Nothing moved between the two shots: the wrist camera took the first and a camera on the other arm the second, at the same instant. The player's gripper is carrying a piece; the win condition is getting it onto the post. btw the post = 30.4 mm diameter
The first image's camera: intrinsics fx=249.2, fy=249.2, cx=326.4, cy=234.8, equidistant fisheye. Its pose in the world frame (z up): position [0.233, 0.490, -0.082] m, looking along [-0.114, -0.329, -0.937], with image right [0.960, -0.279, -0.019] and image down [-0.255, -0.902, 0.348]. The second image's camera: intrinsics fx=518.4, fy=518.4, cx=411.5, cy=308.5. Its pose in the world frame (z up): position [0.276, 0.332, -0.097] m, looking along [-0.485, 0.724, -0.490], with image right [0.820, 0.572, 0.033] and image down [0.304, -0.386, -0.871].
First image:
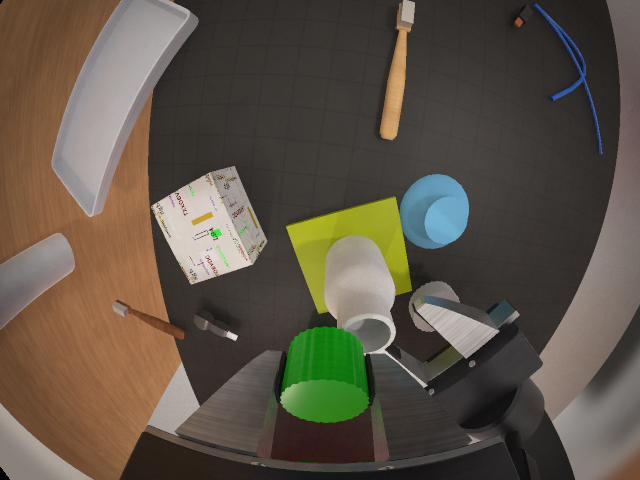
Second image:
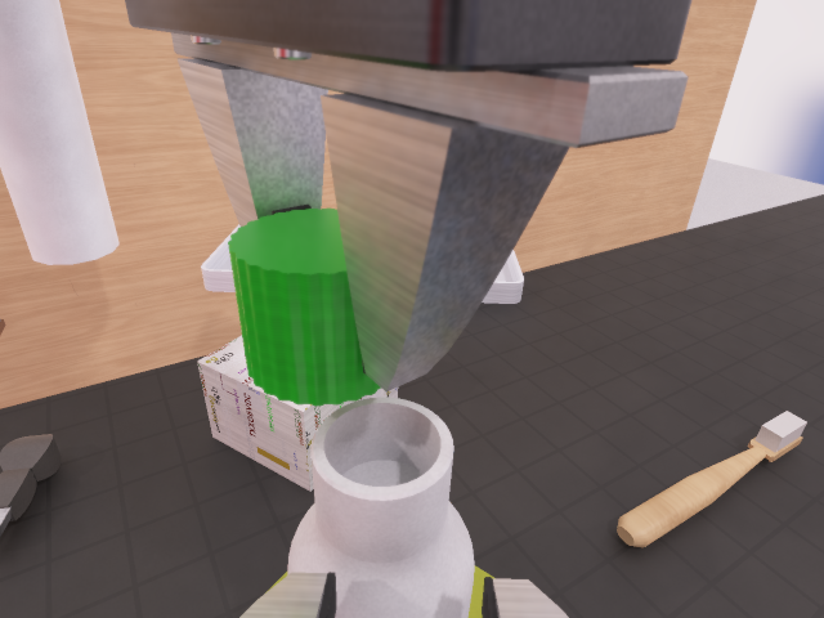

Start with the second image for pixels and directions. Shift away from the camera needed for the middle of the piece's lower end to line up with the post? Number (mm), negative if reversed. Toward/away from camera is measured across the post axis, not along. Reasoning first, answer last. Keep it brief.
The second image: leading end at [327, 355], post at [382, 440]
The first image: leading end at [326, 353], post at [367, 336]
Let g be the gap along the axis, d the offset away from the second image's camera, and s the offset to the right in the second image
s ≈ -11.7 mm
In the second image it looks 19.0 mm out along the axis: 0.72 g + 0.69 d + 0.05 s = 19.0
In the first image it looks 5.1 mm out along the axis: 0.7 g - 0.5 d - 0.51 s = 5.1
Solving: g = 10.9 mm, d = 17.0 mm
Answer: -17.0

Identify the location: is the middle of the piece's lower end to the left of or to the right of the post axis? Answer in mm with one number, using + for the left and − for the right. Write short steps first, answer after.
Leading end at [327, 355], post at [382, 440]
Gap along the axis ≈ 10.8 mm
Pushed straight on, it lands at [329, 392]
Its miss has a component of 51.9 px to the left
Scale that way ≈ 4.45 px/mm
Offset = 51.9 / 4.45 = 11.7 mm
Answer: 11.7
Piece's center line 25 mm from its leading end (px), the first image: [324, 396]
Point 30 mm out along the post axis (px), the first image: [374, 383]
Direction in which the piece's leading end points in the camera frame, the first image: [0.02, -0.35, 0.94]
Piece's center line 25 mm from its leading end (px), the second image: [321, 254]
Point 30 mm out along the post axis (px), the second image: [383, 319]
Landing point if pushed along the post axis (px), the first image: [326, 338]
